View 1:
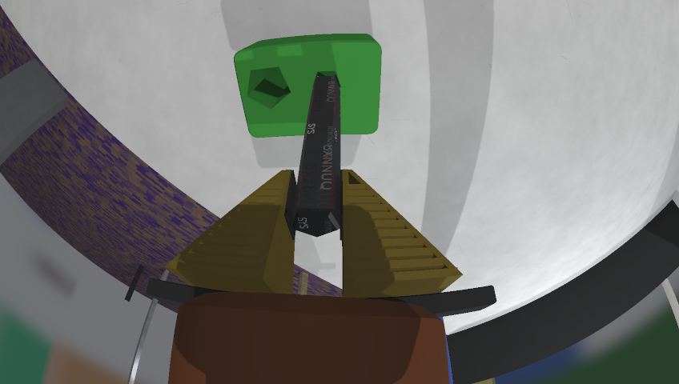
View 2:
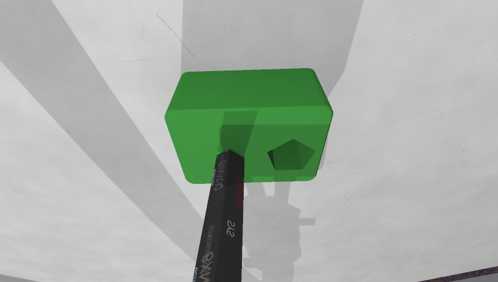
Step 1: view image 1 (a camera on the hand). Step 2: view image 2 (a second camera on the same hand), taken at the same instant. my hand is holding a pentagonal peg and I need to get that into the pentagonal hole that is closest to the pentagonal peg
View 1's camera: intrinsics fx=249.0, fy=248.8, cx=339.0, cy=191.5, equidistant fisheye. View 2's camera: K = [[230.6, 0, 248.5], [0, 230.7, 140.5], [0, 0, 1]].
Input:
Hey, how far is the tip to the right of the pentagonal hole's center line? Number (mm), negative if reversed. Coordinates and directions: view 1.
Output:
0

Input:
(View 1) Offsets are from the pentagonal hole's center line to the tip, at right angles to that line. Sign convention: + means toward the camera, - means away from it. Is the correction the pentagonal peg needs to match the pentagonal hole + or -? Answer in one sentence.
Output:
The correction is +.

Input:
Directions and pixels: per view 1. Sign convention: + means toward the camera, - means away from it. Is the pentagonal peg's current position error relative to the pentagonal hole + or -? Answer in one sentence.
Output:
The error is -.
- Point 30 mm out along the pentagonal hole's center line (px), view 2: (228, 200)
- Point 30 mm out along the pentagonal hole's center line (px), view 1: (322, 100)
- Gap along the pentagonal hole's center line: 2 mm
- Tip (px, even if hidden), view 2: (230, 160)

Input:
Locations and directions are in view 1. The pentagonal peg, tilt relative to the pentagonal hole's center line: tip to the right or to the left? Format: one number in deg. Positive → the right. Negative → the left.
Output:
-3
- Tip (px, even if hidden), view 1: (326, 85)
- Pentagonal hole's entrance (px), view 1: (326, 83)
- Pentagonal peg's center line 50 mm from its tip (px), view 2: (223, 231)
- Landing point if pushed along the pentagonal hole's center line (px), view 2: (230, 157)
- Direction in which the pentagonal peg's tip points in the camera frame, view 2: [0.00, -0.55, 0.83]

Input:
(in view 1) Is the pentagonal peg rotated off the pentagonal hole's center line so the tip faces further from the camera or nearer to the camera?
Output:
Nearer

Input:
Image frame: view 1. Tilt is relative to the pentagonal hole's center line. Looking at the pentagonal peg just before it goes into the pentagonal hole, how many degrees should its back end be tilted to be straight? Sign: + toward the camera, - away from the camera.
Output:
+10°
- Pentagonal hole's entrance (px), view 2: (231, 158)
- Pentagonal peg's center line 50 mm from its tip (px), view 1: (321, 137)
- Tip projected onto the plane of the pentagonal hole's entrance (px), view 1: (326, 84)

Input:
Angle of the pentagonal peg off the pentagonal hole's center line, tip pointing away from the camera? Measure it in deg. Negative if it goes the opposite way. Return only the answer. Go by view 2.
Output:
+10
